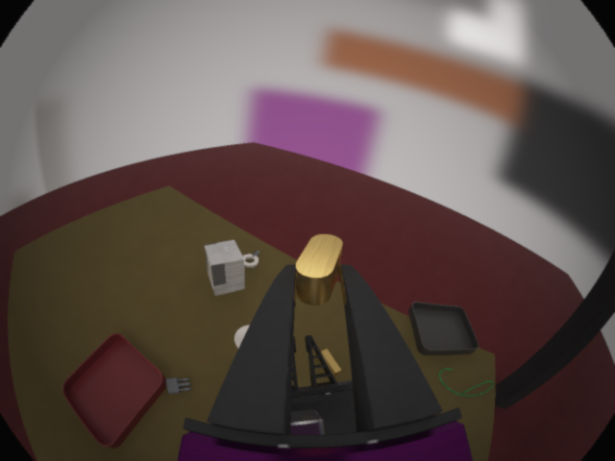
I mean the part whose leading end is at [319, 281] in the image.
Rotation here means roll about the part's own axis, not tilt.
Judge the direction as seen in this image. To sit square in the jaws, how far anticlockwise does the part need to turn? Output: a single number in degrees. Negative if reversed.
19
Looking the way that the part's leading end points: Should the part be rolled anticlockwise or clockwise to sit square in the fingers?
anticlockwise
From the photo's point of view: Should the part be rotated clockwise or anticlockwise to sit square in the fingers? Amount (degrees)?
anticlockwise, 19 deg
